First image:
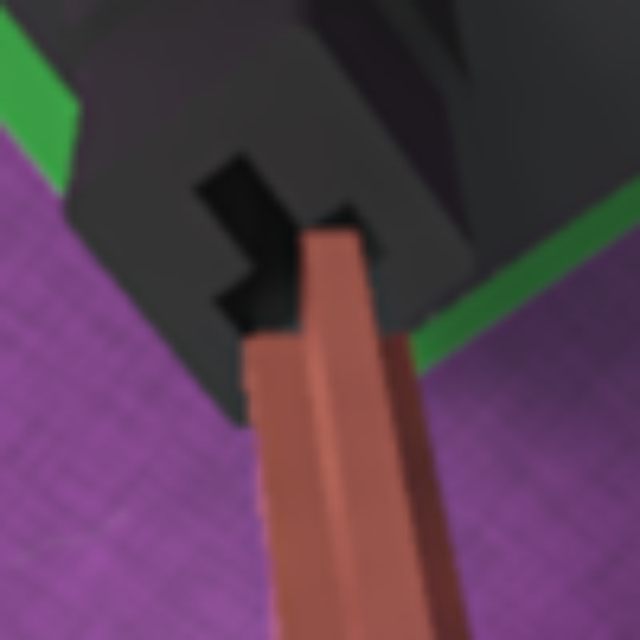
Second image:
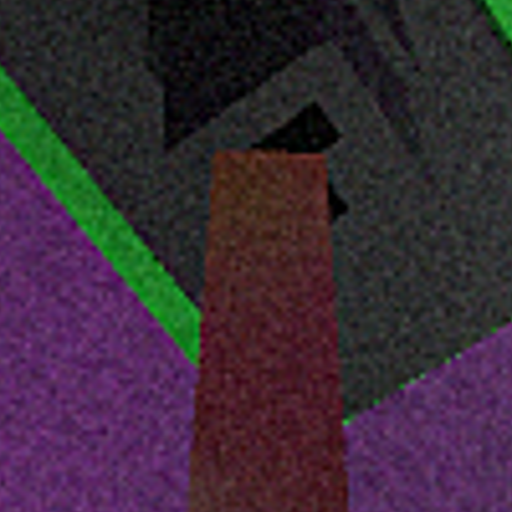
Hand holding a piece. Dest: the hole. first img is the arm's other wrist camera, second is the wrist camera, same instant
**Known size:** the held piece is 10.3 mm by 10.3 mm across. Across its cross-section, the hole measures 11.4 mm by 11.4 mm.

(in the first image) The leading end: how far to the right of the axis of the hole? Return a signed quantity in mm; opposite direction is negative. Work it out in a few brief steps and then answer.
Leading end at (328, 310), hole at (269, 237)
Gap along the axis ≈ 9.0 mm
Pushed straight in, it lands at (325, 256)
Its miss has a component of 55.3 px to the right
Scale that way ≈ 15.24 px/mm
Offset = 55.3 / 15.24 = 3.6 mm
So: 3.6

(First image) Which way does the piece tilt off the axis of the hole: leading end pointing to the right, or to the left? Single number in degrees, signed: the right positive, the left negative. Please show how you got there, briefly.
Leading end at (328, 310)
30 mm back along its center line: (367, 551)
If it were straight, that would be at (341, 533)
The difference has a component of 24.9 px to the right
At about 18.46 px/mm, that's 24.9 / 18.46 = 1.3 mm
Its back end leans asin(1.3 / 30) = 2° that way, so its leading end points to the left
So: -2

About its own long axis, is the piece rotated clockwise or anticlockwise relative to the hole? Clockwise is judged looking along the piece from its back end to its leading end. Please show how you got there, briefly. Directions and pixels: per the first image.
Across its leading end, its midline runs from (247, 312) to (409, 309)
Matched to the hole, that would run from (263, 357) to (395, 263)
So it's rolled about 37° clockwise
So: Clockwise

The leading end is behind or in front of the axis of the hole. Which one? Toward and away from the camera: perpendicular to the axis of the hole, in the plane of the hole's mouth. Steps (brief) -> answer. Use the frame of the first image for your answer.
The first image: leading end at (328, 310), hole at (269, 237)
The second image: leading end at (267, 204), hole at (300, 179)
Let g be the gap along the axis, d the offset away from the first image's camera, and s the offset to the right in the first image
s ≈ 3.6 mm
In the first image it looks 4.5 mm out along the axis: 0.36 g + 0.93 d - 0.03 s = 4.5
In the second image it looks 1.8 mm out along the axis: 0.39 g - 0.91 d - 0.13 s = 1.8
Solving: g = 9.1 mm, d = 1.4 mm
So: Behind

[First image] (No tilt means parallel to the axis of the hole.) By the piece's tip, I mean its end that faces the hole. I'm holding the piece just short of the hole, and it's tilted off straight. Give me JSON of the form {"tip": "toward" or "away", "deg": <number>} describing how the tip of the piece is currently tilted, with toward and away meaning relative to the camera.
{"tip": "toward", "deg": 2}

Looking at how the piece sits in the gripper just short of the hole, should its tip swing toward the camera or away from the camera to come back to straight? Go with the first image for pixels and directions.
Its tip should swing 2° away from the camera.

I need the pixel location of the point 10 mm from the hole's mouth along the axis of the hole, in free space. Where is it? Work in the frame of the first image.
(270, 298)

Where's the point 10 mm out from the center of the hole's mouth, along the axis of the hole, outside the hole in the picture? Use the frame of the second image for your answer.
(306, 221)

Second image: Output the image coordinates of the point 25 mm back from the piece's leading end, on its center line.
(266, 316)

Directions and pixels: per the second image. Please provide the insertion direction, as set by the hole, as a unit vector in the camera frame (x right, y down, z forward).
[0.01, -0.59, 0.81]

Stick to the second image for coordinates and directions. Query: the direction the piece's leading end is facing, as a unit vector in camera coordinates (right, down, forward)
[0.06, -0.56, 0.83]

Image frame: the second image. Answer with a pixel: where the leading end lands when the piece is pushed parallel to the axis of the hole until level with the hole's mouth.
(263, 166)
